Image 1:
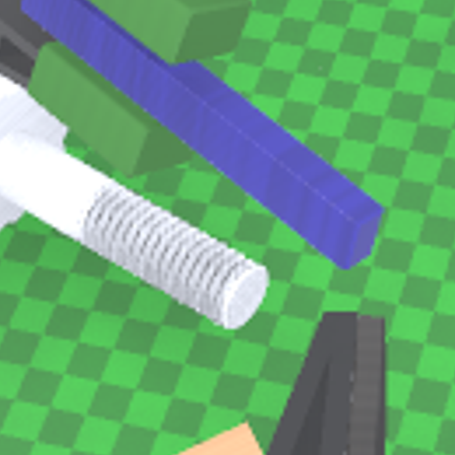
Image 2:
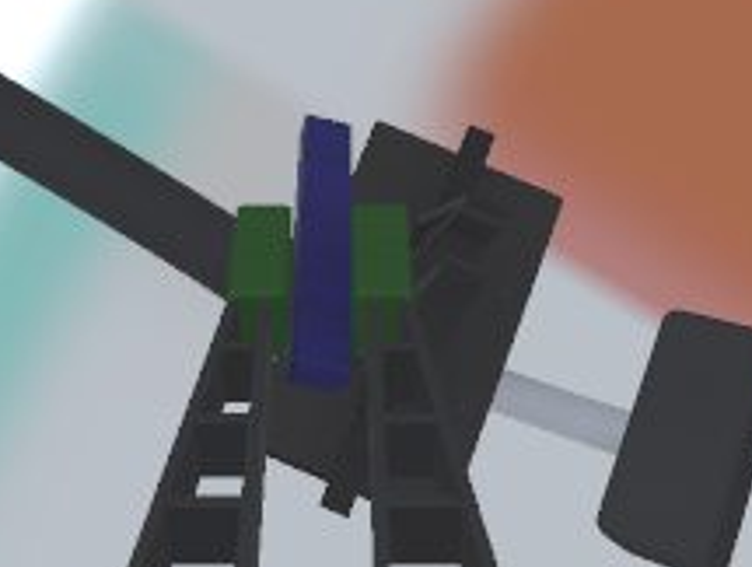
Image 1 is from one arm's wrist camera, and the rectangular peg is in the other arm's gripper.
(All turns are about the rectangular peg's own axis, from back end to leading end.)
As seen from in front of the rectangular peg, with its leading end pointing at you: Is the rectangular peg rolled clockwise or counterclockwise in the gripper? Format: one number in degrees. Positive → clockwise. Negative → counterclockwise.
-15

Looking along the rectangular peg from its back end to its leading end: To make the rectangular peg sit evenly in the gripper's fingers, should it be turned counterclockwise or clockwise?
Counterclockwise

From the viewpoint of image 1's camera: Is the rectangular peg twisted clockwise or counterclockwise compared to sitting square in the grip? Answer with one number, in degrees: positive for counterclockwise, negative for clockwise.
15
